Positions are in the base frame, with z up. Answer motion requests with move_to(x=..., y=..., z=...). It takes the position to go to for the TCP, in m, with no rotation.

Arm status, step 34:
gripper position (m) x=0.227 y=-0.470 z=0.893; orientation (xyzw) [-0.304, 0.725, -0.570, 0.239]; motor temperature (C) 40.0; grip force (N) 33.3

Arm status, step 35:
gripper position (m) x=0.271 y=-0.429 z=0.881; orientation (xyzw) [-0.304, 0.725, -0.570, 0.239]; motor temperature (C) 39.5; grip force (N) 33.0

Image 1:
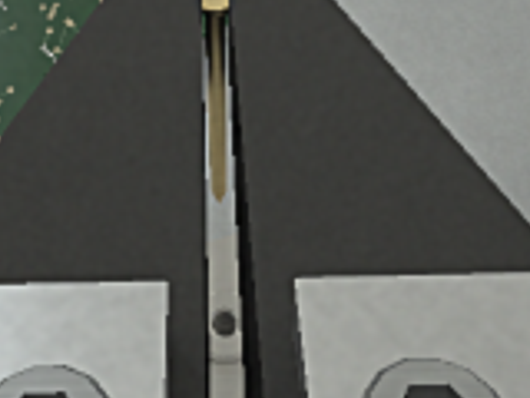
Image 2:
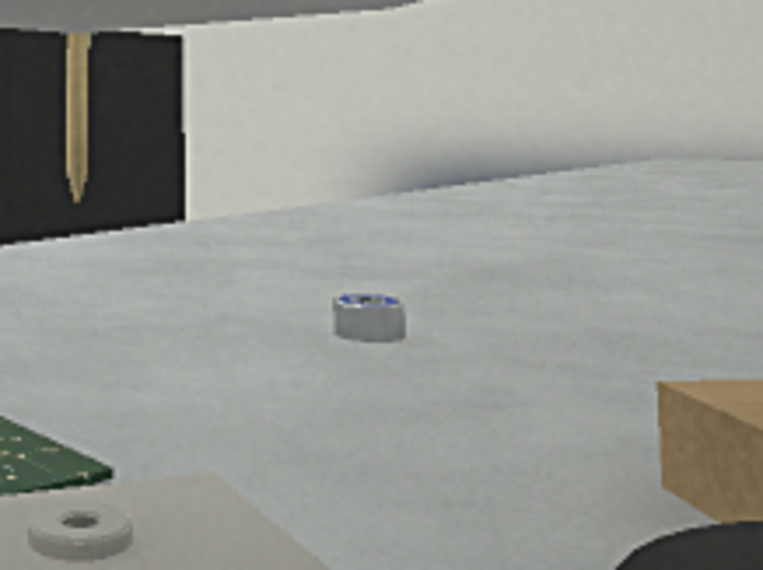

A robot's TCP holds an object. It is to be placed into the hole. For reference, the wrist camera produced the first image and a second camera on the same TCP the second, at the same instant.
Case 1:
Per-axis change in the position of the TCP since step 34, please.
x=0.044 y=0.041 z=-0.012

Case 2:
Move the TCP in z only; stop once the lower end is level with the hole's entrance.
move_to(x=0.271, y=-0.429, z=0.853)

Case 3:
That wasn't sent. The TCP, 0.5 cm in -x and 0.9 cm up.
move_to(x=0.266, y=-0.429, z=0.890)
